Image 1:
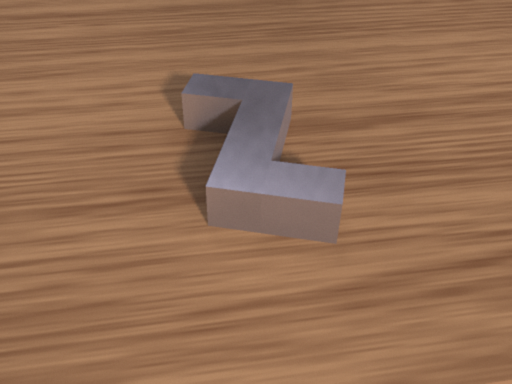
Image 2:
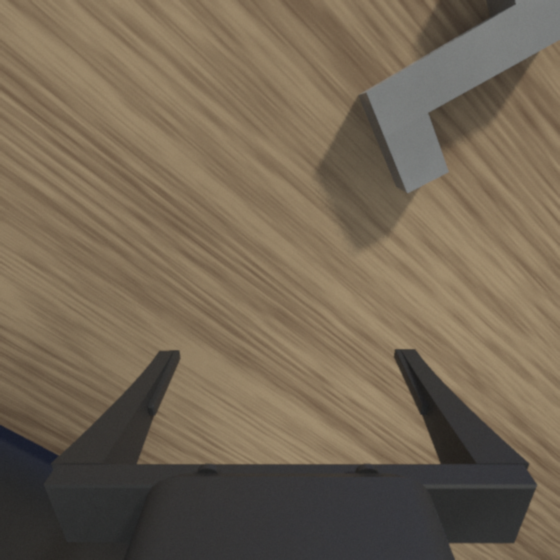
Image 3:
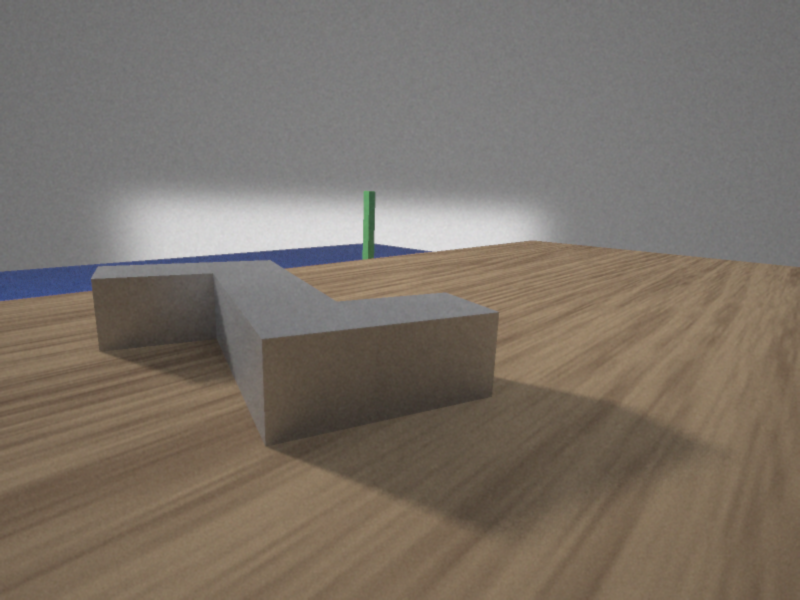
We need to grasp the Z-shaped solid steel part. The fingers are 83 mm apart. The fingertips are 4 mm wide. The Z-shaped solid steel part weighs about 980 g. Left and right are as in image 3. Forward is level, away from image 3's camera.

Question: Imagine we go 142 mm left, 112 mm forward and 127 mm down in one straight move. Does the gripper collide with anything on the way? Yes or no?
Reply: Yes
